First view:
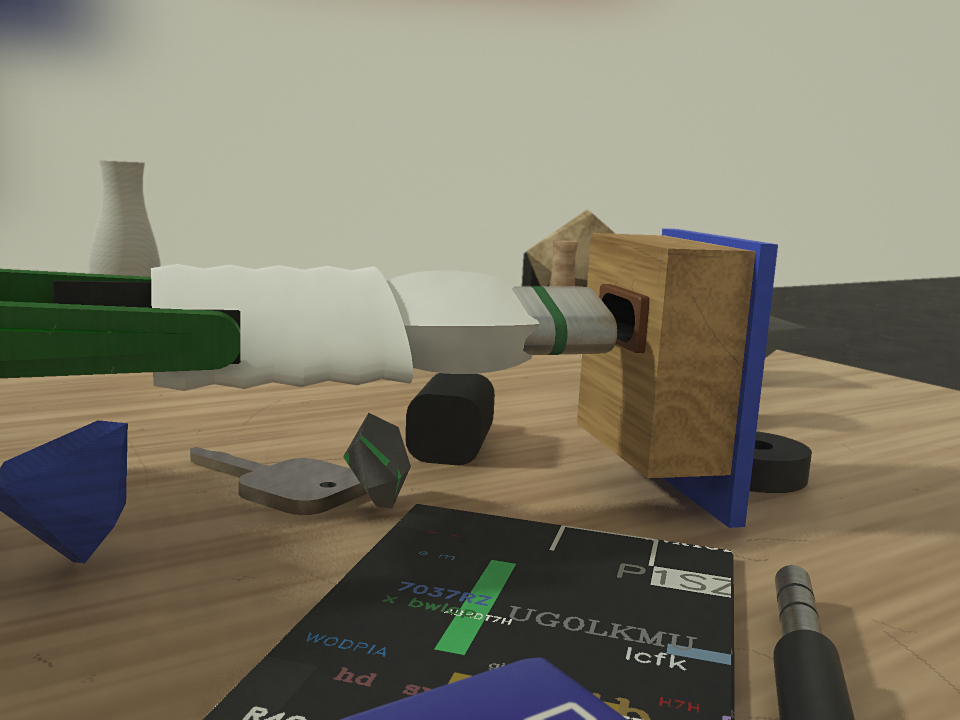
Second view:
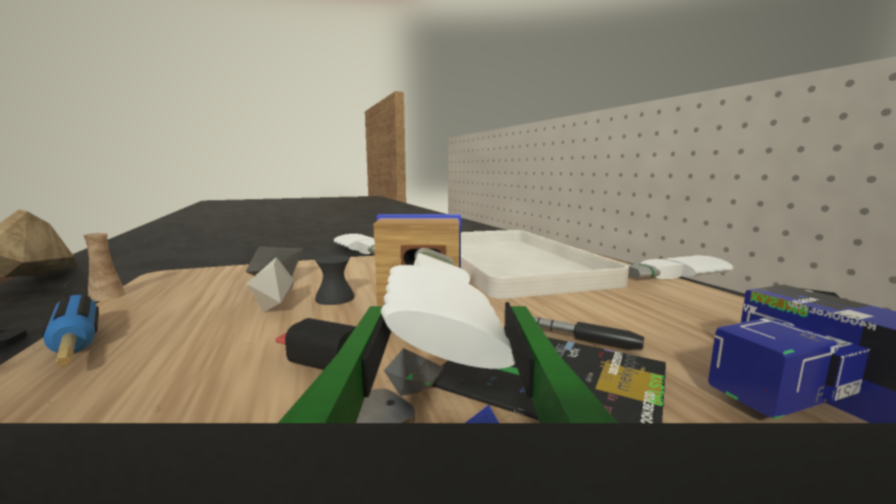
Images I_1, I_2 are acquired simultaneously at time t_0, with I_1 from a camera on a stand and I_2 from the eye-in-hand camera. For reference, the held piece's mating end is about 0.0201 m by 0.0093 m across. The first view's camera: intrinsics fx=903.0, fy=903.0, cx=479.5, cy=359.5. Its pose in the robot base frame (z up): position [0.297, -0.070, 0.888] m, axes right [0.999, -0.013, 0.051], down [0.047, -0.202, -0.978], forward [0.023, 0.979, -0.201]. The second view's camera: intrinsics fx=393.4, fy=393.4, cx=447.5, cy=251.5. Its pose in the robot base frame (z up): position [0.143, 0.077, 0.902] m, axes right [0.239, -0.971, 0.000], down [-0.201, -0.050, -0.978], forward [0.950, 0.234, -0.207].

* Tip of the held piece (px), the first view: (598, 319)
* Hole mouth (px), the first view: (616, 316)
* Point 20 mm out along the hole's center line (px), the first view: (534, 316)
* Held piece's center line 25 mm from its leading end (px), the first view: (494, 320)
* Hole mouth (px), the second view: (423, 257)
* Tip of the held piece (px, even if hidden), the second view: (434, 260)
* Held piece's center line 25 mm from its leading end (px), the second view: (437, 273)
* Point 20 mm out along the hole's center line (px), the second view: (420, 267)
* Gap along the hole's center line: 6.9 mm
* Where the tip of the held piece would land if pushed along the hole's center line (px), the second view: (434, 257)
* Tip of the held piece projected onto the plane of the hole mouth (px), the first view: (627, 319)
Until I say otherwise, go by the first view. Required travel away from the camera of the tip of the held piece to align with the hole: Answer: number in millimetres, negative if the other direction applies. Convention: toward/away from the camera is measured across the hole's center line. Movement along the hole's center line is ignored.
6.0
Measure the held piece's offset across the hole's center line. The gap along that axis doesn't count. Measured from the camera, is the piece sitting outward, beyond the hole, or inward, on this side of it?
Inward
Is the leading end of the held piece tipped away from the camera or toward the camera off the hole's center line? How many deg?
5° away
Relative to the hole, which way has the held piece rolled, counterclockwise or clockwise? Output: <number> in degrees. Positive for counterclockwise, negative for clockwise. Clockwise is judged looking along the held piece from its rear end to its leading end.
-22
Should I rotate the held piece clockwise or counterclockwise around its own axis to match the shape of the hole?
Counterclockwise
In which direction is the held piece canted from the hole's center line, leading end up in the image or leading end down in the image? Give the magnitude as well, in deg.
1° up
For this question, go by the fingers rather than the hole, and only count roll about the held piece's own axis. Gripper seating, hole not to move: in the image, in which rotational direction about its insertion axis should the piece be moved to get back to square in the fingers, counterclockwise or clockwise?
Counterclockwise
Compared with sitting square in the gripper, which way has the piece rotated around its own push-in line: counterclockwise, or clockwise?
It has rotated clockwise, by 22 degrees.
